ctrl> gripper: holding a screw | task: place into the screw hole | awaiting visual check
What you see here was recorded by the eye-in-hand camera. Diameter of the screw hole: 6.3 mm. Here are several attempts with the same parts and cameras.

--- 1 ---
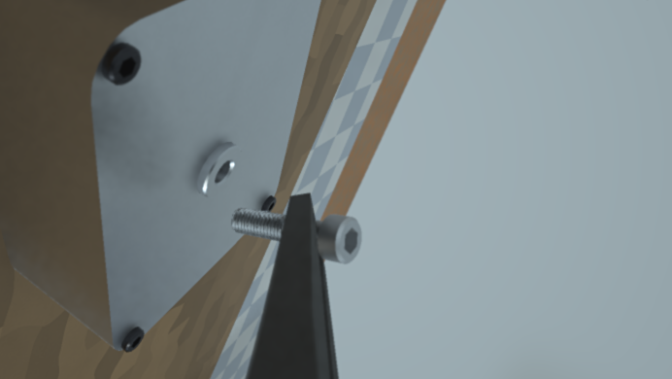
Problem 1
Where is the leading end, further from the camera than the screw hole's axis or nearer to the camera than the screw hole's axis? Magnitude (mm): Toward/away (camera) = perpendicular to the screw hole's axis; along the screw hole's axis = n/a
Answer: 2.2 mm nearer
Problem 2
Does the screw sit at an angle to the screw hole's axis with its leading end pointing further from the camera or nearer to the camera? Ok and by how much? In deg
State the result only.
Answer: 26.0 degrees further

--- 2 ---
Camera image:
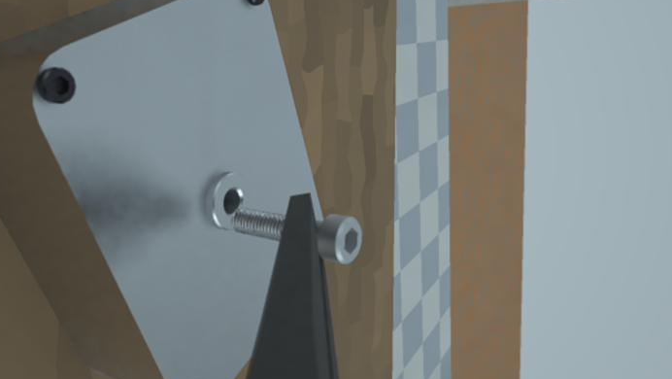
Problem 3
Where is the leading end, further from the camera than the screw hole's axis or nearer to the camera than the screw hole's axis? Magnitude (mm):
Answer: 5.9 mm nearer
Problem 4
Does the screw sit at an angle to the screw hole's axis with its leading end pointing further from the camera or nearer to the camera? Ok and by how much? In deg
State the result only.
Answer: 3.6 degrees further

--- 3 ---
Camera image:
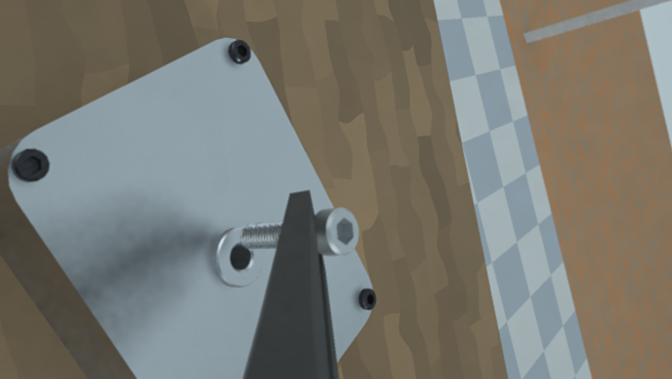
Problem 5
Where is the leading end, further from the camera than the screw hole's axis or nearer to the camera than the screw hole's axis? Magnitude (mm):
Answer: 2.8 mm nearer
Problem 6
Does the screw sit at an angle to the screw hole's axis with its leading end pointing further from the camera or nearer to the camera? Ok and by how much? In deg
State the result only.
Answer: 0.0 degrees

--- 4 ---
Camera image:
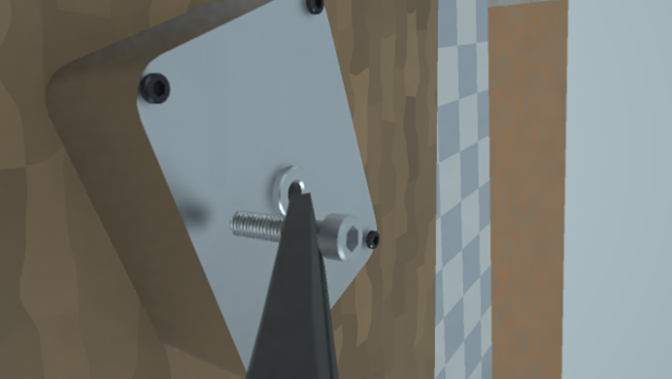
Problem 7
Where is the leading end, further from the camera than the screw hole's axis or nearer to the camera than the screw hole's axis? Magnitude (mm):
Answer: 25.4 mm nearer
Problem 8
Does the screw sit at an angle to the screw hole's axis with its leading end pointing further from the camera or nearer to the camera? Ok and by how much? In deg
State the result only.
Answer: 1.6 degrees nearer

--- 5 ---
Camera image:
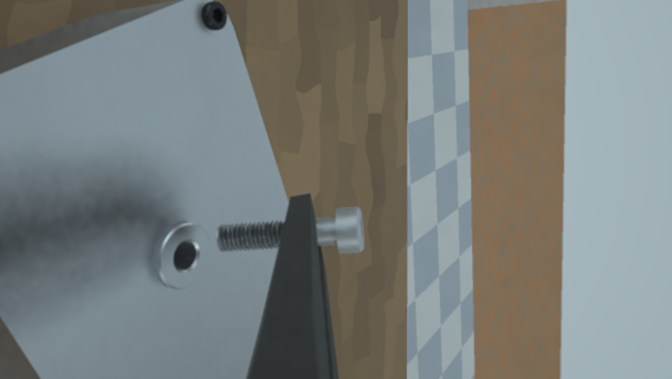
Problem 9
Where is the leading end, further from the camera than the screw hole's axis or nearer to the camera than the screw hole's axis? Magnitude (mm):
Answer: 1.8 mm further
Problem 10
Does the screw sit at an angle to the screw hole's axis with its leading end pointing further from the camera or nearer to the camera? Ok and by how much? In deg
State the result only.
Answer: 24.2 degrees nearer

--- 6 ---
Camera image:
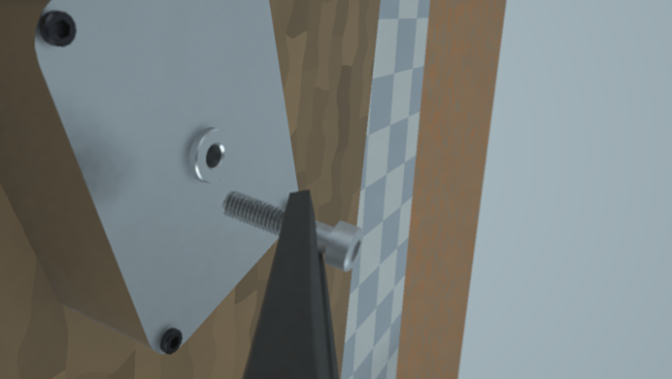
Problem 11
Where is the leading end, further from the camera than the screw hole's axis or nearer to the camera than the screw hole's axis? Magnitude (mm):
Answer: 12.8 mm nearer
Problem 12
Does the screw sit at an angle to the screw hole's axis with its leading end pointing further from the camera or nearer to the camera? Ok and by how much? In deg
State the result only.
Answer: 9.7 degrees nearer
